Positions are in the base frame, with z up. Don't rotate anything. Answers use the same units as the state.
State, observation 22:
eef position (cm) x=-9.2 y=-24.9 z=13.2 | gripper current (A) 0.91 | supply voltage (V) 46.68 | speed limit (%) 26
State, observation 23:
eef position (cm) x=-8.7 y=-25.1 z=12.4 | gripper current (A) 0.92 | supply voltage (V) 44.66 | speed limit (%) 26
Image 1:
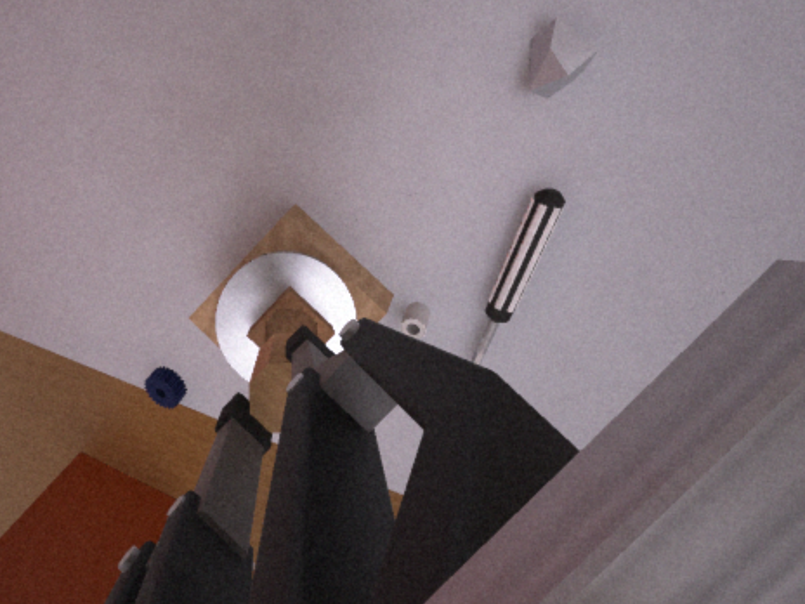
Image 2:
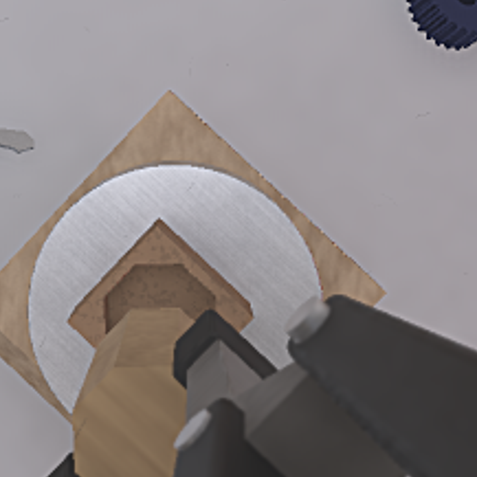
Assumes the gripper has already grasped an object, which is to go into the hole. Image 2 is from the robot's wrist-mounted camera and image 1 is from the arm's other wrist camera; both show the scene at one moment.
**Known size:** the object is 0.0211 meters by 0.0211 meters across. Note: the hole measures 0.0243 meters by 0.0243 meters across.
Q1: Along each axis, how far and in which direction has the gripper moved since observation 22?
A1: x=0.5 y=-0.2 z=-0.8
